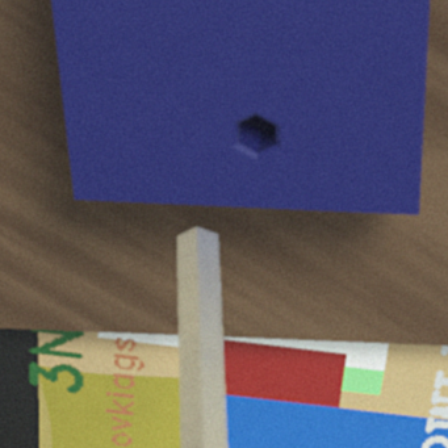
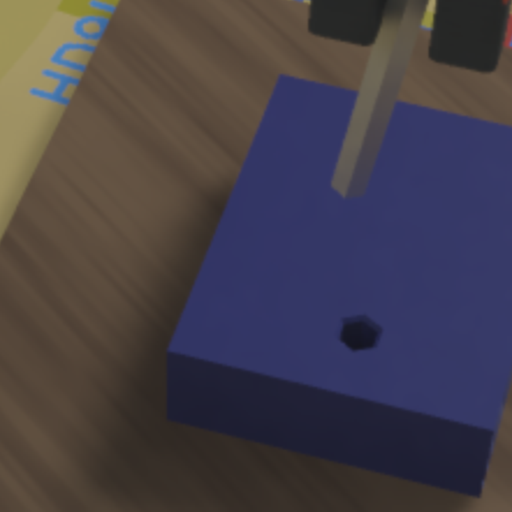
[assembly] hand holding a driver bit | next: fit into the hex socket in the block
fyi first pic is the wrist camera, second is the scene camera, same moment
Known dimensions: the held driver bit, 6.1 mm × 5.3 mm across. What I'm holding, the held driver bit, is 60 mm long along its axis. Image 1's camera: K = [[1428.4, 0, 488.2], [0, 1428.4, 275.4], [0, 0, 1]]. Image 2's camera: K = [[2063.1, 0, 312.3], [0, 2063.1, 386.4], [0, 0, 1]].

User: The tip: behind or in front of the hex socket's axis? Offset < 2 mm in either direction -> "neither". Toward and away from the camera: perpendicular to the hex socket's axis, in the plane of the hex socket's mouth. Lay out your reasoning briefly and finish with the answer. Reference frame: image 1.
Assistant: Image 1: tip at (198, 241), hex socket at (256, 136)
Image 2: tip at (349, 183), hex socket at (358, 333)
Let g be the gap along the axis, d the offset away from image 1's camera, and s the offset to the right in image 1
s ≈ -4.6 mm
In image 1 it looks 15.3 mm out along the axis: 0.51 g + 0.86 d + 0.02 s = 15.3
In image 2 it looks 22.4 mm out along the axis: 0.64 g - 0.71 d - 0.29 s = 22.4
Solving: g = 31.8 mm, d = -1.0 mm
Final answer: neither
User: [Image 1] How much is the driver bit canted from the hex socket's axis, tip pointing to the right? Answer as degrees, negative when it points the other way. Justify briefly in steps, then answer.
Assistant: Tip at (198, 241)
30 mm back along its center line: (203, 418)
If it were straight, that would be at (161, 386)
The difference has a component of 48.1 px to the right
At about 8.68 px/mm, that's 48.1 / 8.68 = 5.5 mm
Its tail end leans asin(5.5 / 30) = 11° that way, so its tip points to the left
Final answer: -11
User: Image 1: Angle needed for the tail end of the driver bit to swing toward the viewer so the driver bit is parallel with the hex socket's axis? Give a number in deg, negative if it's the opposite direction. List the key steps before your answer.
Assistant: If it were straight, the driver bit would be seen about 35° from end-on
It's seen about 44° from end-on
Its tail end leans 44 - 35 = 9° away from the viewer, so its tip points toward the viewer
Final answer: 9
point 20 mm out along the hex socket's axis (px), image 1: (241, 207)
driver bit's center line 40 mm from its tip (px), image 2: (398, 29)
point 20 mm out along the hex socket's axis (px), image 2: (367, 251)
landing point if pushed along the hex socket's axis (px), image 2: (336, 318)
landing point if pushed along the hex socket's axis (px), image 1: (227, 123)
